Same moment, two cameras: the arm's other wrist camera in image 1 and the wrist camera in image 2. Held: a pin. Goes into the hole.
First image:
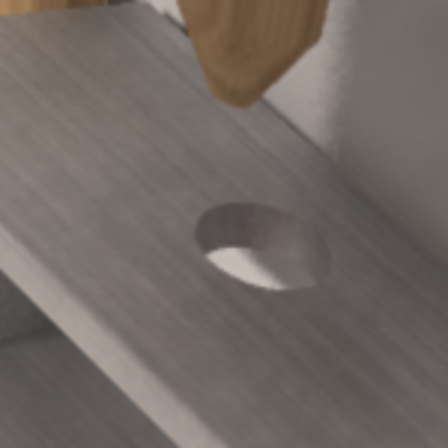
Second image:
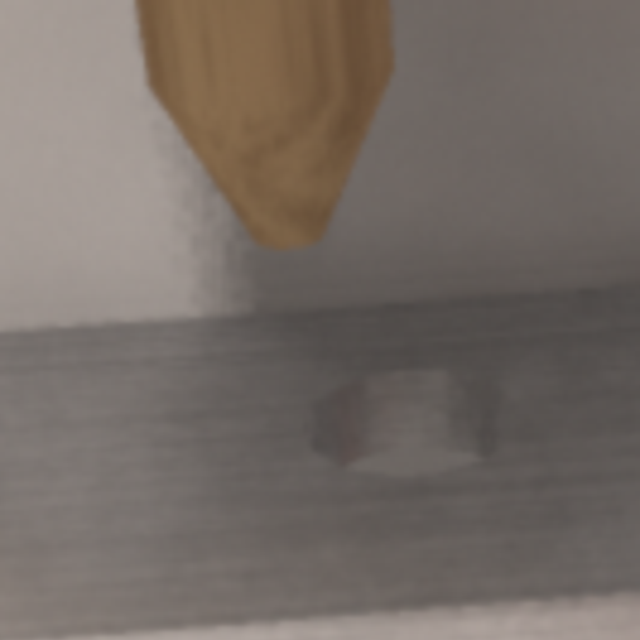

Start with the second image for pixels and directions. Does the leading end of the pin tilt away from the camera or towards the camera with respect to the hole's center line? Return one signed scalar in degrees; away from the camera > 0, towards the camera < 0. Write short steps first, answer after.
If it were straight, the pin would be seen about 69° from end-on
It's seen about 74° from end-on
Its tail end leans 74 - 69 = 5° away from the camera, so its leading end points towards the camera
=> -5
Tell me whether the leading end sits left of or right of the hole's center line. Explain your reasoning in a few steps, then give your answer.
Leading end at (288, 238), hole at (411, 420)
Gap along the axis ≈ 9.9 mm
Pushed straight in, it lands at (311, 432)
Its miss has a component of 100.0 px left
Scale that way ≈ 18.13 px/mm
Offset = 100.0 / 18.13 = 5.5 mm
=> Left
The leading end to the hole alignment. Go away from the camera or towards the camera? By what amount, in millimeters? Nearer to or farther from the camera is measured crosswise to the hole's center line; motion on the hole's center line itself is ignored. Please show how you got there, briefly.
The second image: leading end at (288, 238), hole at (411, 420)
The first image: leading end at (231, 95), hole at (265, 245)
Let g be the gap along the axis, d the offset away from the second image's camera, and s the offset to the right in the second image
s ≈ -5.5 mm
In the second image it looks 8.6 mm out along the axis: 0.9 g + 0.44 d + 0.01 s = 8.6
In the first image it looks -4.2 mm across the axis (right is positive): 0.7 d + 0.71 s = -4.2
Solving: g = 9.8 mm, d = -0.4 mm
=> 0.4 mm away
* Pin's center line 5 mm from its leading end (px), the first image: (242, 30)
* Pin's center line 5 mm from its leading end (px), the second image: (276, 122)
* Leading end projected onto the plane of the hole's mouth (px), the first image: (220, 208)
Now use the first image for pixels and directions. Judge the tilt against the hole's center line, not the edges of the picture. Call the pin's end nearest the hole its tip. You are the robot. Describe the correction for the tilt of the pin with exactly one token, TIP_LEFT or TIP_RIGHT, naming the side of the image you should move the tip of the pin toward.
TIP_RIGHT
